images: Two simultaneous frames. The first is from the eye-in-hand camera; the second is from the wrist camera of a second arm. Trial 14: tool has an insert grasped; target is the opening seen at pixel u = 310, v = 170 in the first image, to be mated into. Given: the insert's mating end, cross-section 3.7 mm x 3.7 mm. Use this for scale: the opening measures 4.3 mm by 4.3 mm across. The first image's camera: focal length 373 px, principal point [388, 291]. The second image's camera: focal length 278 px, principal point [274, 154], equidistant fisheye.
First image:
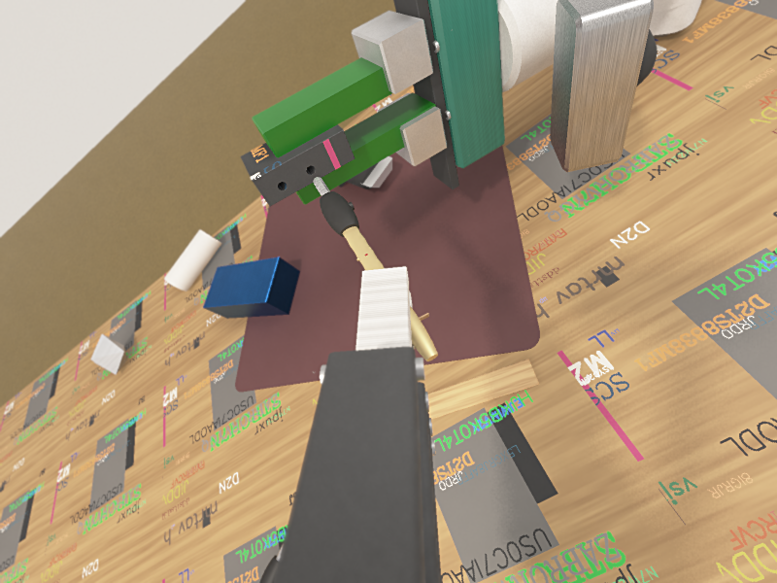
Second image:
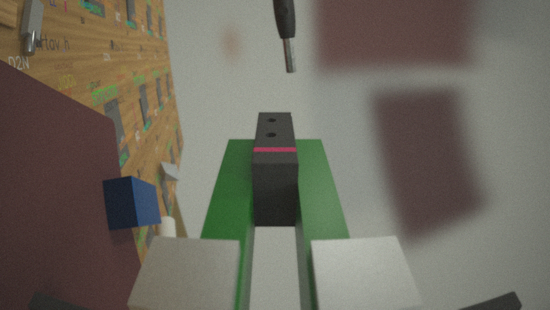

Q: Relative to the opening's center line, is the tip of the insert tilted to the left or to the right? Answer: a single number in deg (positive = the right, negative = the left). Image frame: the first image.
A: -0.9

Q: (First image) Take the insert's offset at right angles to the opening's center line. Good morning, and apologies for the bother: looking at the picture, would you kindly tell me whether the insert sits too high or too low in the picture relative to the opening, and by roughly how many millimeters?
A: Too high, by 6.9 mm

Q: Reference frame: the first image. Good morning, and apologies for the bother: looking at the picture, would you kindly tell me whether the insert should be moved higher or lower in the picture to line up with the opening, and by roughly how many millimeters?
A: Lower, by 6.9 mm

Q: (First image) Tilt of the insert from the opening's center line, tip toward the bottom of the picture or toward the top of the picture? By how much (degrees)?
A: 7.1° up

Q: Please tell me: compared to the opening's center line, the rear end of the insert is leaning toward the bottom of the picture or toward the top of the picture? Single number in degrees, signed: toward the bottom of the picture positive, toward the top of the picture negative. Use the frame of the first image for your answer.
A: 7.1
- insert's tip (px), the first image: [317, 180]
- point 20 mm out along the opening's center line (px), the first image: [324, 188]
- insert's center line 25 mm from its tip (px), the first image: [340, 215]
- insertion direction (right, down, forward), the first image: [-0.44, -0.62, 0.65]
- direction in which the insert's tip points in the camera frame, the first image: [-0.45, -0.70, 0.56]
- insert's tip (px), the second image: [291, 72]
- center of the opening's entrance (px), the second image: [270, 134]
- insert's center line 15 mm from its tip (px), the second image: [286, 32]
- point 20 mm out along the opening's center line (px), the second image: [270, 85]
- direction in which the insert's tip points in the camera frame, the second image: [0.12, 0.88, 0.46]
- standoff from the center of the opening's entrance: 24.8 mm
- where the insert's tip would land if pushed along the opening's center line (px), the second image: [290, 132]
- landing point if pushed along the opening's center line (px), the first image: [300, 157]
